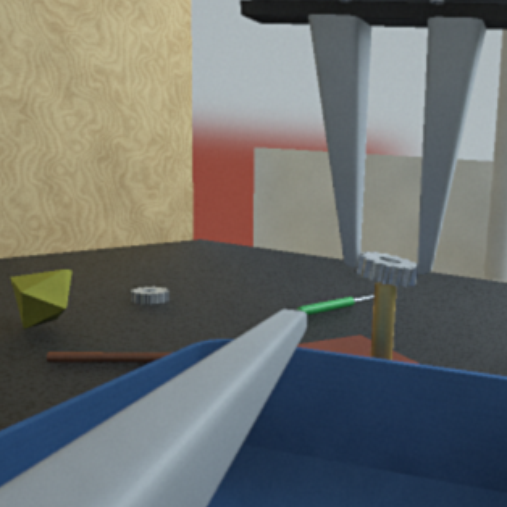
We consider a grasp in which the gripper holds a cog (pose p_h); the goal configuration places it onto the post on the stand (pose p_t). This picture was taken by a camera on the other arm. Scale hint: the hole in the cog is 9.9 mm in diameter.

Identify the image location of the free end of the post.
(385, 284)

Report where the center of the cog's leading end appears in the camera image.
(386, 277)

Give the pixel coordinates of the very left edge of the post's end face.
(374, 283)

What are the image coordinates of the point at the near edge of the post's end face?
(385, 286)

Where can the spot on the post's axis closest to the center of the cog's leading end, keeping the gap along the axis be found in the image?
(386, 277)

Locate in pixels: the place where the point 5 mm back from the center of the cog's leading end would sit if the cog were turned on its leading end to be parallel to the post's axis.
(386, 266)

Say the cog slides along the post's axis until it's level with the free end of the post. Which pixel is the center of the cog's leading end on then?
(385, 284)

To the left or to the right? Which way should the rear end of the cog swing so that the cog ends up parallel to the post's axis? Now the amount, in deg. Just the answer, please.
Left, 8.9 deg

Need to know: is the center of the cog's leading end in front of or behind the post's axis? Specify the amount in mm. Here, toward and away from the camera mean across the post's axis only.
Can't tell exactly from this view: somewhere between 12.0 mm in front and 4.0 mm behind. A closer look or another angle would help.
